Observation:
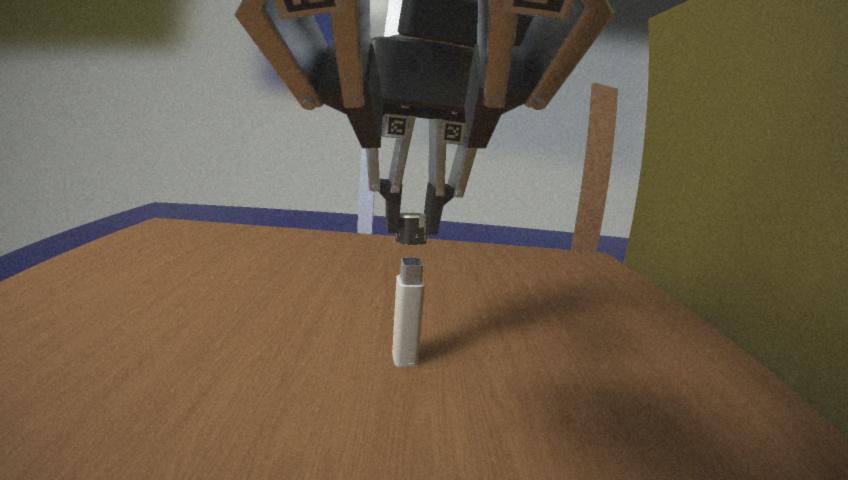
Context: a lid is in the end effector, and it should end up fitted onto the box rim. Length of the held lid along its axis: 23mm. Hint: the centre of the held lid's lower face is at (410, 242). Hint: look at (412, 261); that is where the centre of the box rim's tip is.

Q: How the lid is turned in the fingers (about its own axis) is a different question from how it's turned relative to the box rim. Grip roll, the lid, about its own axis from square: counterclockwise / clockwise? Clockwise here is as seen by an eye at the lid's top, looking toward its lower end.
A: Counterclockwise
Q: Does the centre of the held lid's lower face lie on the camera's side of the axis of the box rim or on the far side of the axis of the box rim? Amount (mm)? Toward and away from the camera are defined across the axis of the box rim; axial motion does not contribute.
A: Hard to tell from this view: probably between 8.0 mm to the camera's side and 3.0 mm to the far side. I'd look again from closer, or from another side.
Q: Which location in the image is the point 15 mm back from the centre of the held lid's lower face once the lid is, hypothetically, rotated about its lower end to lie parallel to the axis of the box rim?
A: (412, 223)
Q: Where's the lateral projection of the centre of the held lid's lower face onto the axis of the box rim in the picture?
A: (413, 242)
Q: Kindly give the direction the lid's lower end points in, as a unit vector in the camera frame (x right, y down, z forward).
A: [-0.02, 0.99, 0.17]
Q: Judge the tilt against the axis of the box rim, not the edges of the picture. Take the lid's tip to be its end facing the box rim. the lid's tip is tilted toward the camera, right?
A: yes
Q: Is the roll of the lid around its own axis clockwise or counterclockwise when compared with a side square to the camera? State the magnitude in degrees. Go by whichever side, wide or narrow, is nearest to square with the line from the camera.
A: 22.8 deg counterclockwise
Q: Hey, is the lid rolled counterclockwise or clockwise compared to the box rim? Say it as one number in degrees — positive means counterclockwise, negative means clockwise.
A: 13.3
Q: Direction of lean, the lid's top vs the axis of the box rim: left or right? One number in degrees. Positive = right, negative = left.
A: -3.6
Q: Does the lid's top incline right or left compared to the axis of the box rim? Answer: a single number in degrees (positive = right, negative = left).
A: -3.6
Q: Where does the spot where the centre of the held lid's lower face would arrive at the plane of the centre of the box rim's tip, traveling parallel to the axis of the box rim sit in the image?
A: (409, 261)
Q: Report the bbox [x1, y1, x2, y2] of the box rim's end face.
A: [400, 257, 423, 266]
